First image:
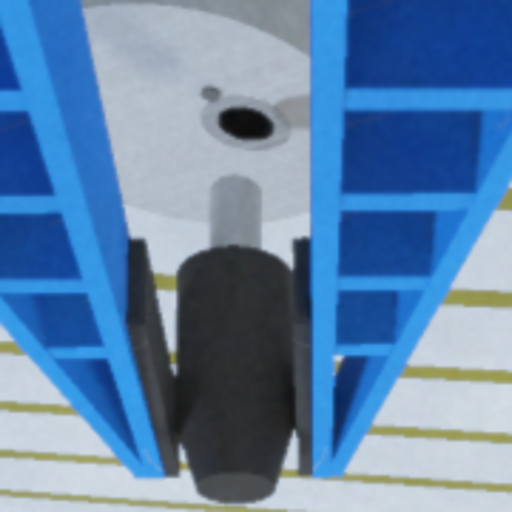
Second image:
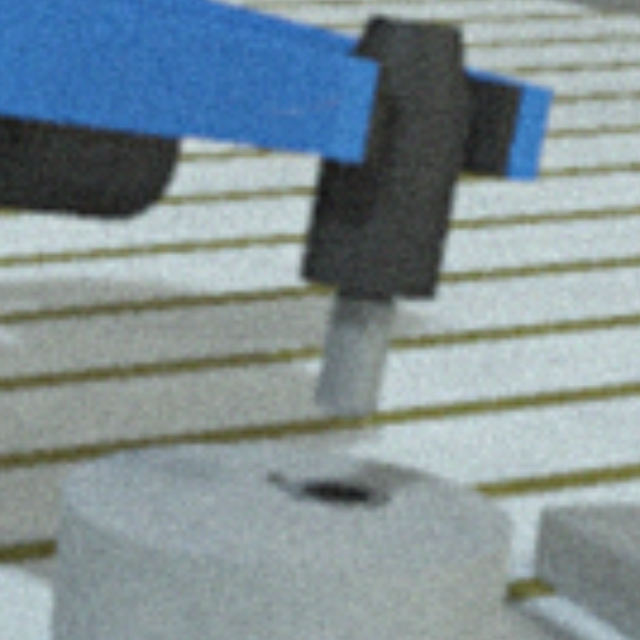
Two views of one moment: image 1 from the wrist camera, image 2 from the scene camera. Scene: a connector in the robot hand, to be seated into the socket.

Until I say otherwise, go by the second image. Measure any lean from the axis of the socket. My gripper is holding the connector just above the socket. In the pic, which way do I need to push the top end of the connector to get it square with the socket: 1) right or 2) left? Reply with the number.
2
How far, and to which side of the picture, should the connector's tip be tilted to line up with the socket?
4.0° to the right
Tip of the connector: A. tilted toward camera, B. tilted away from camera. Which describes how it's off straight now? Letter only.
A
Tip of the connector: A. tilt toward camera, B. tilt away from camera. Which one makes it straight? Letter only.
B
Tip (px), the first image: x=235, y=185
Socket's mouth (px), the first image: x=246, y=123
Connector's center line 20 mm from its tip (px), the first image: x=235, y=357
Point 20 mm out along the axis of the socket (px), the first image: x=221, y=297
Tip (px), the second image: x=343, y=414
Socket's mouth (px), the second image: x=336, y=493
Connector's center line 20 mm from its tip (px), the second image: x=385, y=186
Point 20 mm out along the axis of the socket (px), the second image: x=361, y=270
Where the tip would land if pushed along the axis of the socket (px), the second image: x=334, y=493
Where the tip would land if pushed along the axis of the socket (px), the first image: x=244, y=123
